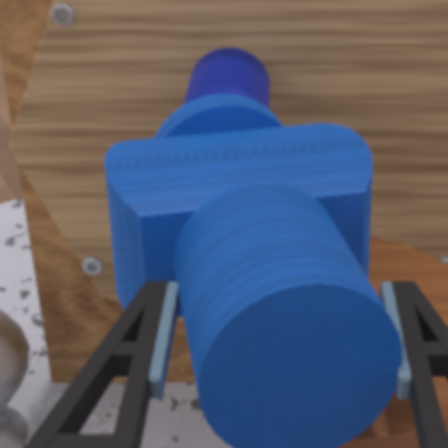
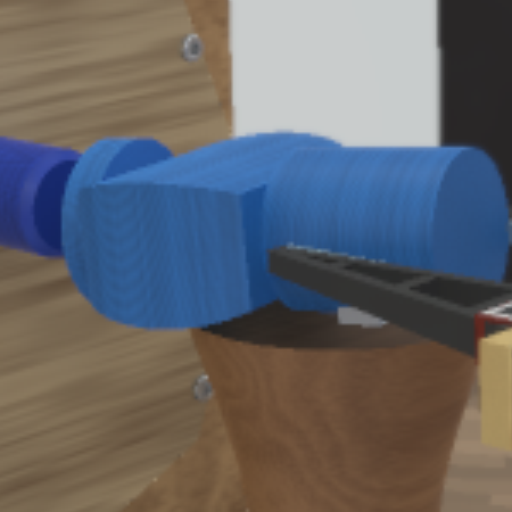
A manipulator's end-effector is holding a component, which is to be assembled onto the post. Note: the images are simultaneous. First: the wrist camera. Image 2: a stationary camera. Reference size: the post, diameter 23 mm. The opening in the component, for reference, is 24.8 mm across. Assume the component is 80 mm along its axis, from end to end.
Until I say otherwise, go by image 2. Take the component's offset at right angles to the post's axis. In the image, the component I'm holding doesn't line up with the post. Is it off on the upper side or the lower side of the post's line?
lower
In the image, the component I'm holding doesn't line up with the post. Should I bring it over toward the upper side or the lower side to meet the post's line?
upper
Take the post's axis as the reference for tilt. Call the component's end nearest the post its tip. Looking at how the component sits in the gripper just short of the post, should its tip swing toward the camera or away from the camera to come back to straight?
Its tip should swing 10° away from the camera.
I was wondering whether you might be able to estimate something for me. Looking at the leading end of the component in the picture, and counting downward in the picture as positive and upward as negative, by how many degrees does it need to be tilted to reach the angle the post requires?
-9°
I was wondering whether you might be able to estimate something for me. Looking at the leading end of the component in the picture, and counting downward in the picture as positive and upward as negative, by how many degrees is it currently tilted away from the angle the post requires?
+9°
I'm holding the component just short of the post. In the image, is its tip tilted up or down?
Down
